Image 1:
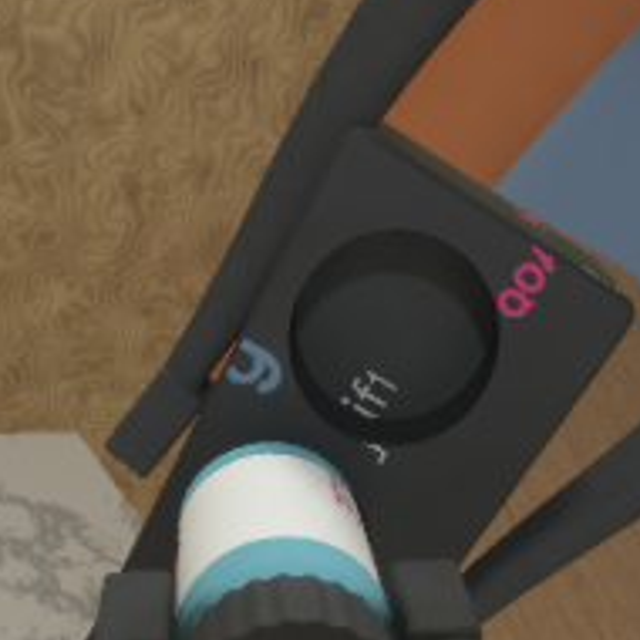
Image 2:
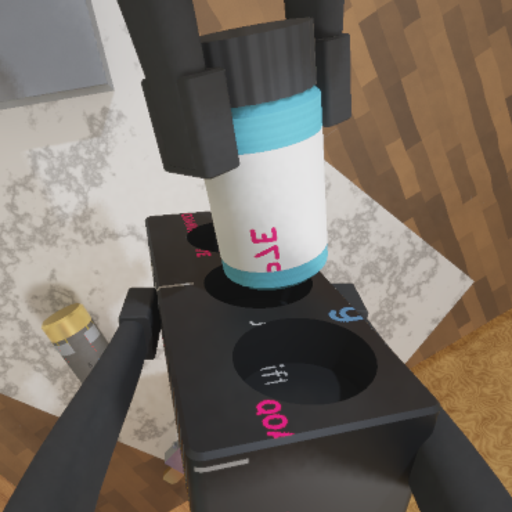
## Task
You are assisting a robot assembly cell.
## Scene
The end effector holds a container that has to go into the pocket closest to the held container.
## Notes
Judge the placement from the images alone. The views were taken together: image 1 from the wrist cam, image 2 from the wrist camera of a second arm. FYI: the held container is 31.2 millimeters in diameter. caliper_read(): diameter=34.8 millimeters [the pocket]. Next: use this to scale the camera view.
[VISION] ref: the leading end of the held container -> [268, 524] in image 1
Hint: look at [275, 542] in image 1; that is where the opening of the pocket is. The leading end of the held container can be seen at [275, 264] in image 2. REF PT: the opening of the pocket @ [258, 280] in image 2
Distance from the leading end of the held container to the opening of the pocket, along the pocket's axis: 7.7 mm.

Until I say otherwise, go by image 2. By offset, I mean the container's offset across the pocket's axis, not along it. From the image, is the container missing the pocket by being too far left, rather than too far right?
No
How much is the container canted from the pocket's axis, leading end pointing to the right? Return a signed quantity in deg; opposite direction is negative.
8.3
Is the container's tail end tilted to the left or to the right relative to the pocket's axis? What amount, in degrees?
left, 8.3°
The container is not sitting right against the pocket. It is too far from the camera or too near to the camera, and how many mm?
Too near to the camera, by 4.5 mm.
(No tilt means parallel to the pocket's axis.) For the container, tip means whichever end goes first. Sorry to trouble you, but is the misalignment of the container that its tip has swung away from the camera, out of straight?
Yes
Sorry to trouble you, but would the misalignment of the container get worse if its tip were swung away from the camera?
Yes
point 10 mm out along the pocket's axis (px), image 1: [269, 565]
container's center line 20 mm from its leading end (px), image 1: [275, 577]
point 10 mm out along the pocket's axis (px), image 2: [258, 251]
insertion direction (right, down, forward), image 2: [0.00, 0.83, 0.55]
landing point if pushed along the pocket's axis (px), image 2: [274, 287]
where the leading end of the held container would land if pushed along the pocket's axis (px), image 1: [272, 507]
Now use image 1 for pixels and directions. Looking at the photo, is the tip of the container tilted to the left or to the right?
To the left.
